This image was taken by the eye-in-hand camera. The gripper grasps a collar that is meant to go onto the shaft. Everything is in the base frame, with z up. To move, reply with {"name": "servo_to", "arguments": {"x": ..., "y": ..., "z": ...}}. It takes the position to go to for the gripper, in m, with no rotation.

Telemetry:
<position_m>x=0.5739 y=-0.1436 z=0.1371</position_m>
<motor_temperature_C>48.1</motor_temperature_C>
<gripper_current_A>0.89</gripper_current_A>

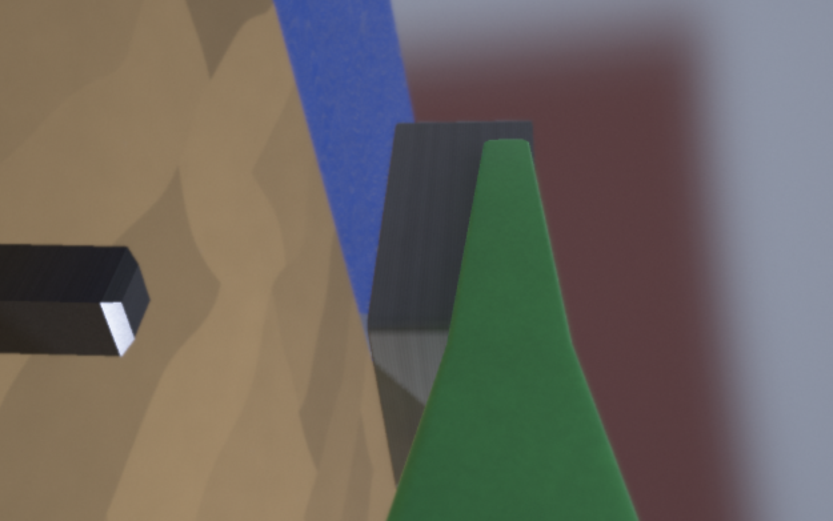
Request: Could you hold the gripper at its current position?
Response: {"name": "servo_to", "arguments": {"x": 0.5739, "y": -0.1436, "z": 0.1371}}
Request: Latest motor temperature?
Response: 48.1 C
